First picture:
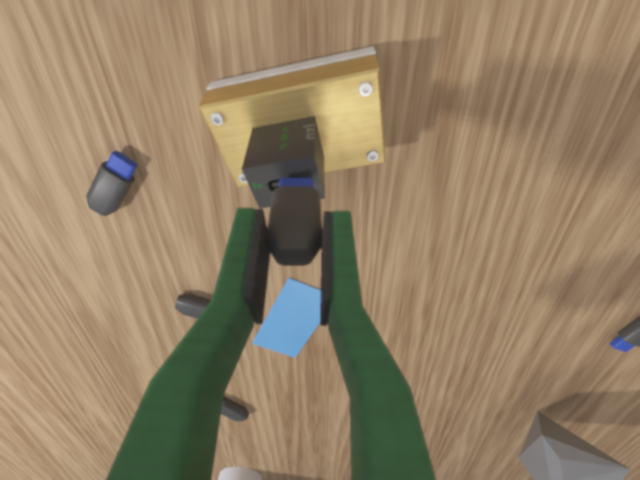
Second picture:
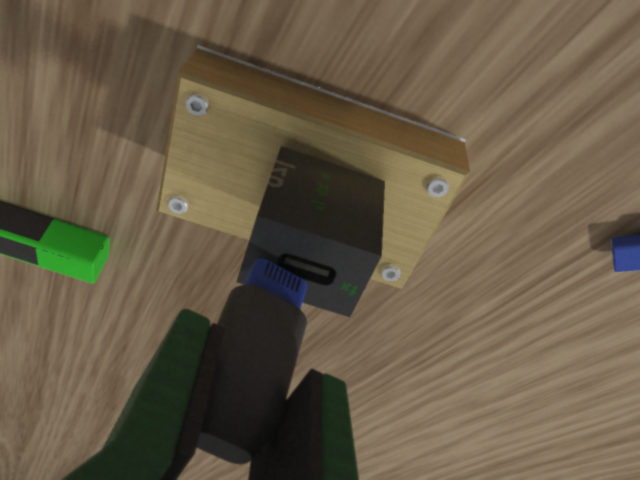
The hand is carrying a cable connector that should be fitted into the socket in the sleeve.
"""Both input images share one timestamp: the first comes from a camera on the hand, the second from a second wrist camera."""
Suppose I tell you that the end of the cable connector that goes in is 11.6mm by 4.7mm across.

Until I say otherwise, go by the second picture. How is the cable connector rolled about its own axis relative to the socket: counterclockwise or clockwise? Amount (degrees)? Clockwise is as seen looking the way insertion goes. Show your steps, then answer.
Across its tip, its midline runs from (254, 261) to (304, 289)
Matched to the socket, that would run from (252, 265) to (307, 285)
So it's rolled about 13° clockwise
=> clockwise, 13°

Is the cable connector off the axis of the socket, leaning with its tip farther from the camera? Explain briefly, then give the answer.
Tip at (279, 275)
30 mm back along its center line: (233, 409)
If it were straight, that would be at (247, 401)
The difference has a component of 11.2 px farther from the camera
At about 3.68 px/mm, that's 11.2 / 3.68 = 3.0 mm
Its rear end leans asin(3.0 / 30) = 6° that way, so its tip points closer to the camera
=> no
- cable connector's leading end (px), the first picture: (296, 183)
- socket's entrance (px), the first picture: (284, 184)
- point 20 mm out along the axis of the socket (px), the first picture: (280, 224)
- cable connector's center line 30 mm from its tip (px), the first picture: (294, 240)
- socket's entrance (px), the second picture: (306, 269)
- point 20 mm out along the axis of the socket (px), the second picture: (291, 345)
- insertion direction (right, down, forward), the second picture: [0.11, -0.61, 0.78]
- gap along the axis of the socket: 2.4 mm
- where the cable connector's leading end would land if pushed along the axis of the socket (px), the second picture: (281, 267)
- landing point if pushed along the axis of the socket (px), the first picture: (296, 179)
